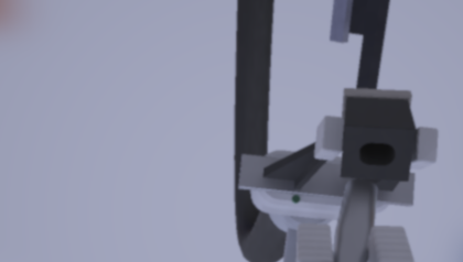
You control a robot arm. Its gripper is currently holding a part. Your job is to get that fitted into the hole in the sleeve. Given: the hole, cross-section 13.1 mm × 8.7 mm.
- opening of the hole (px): (376, 154)
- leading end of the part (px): (362, 184)
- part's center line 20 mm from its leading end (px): (357, 211)
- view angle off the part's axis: 24 degrees
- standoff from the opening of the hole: 22.7 mm
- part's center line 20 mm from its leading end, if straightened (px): (362, 213)
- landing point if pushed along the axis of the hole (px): (362, 157)
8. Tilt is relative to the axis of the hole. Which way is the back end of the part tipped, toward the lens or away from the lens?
Toward the lens
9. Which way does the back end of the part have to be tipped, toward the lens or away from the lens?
Away from the lens
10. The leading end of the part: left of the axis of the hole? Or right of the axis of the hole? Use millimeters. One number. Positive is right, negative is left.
-5.3
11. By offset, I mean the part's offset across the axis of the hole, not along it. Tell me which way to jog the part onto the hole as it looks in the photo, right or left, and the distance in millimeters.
Right, 5.3 millimeters
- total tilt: 4 degrees
